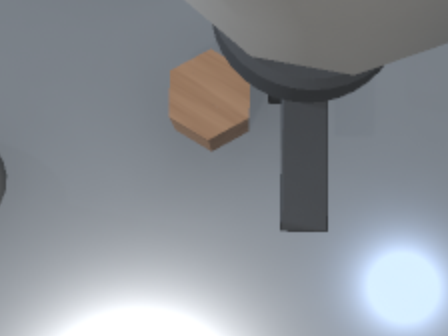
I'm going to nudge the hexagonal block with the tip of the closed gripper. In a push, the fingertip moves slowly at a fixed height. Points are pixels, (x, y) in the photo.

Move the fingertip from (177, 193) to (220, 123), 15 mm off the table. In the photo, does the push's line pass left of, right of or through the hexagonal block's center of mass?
Right of it

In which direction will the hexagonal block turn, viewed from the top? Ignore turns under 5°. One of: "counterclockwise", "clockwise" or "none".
counterclockwise
